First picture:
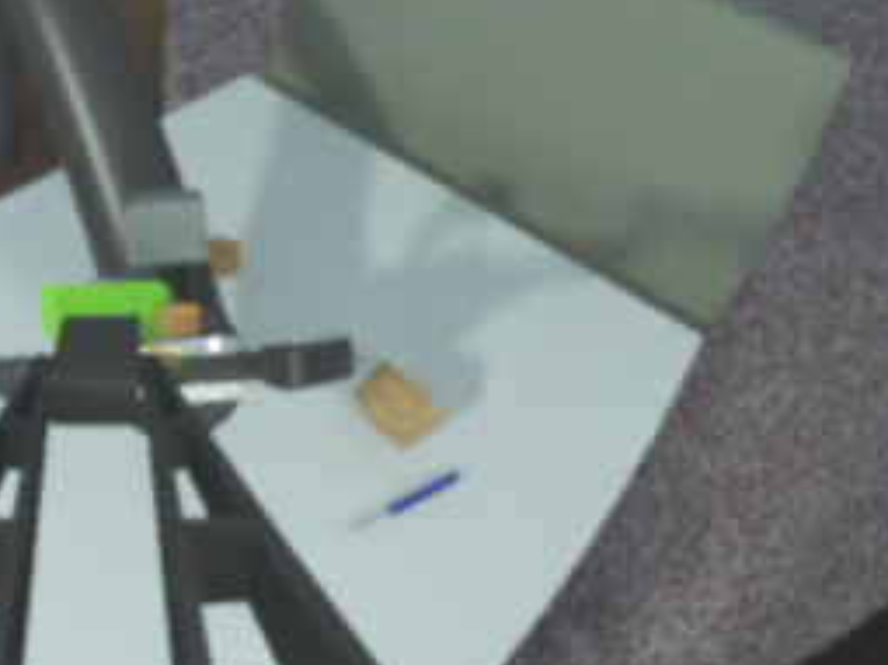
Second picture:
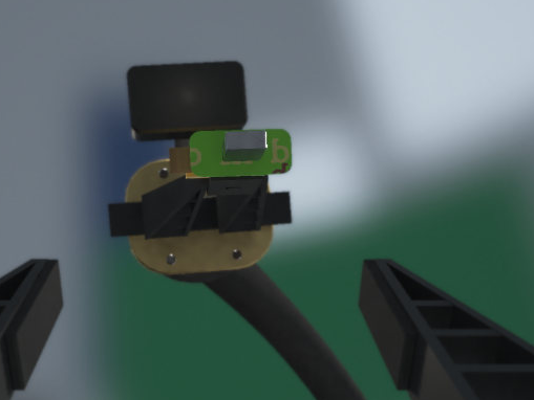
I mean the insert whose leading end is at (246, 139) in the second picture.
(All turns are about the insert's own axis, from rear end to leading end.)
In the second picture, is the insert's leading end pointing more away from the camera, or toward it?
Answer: toward
